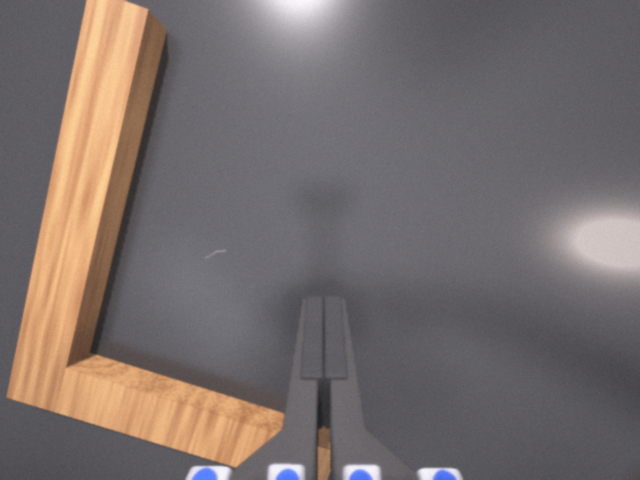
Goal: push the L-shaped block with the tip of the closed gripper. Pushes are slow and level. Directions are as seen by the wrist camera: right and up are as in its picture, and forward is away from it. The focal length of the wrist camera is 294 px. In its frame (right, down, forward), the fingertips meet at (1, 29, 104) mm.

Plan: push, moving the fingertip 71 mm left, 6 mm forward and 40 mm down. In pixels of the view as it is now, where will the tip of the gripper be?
(135, 424)

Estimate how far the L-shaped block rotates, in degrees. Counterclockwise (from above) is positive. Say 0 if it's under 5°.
-27
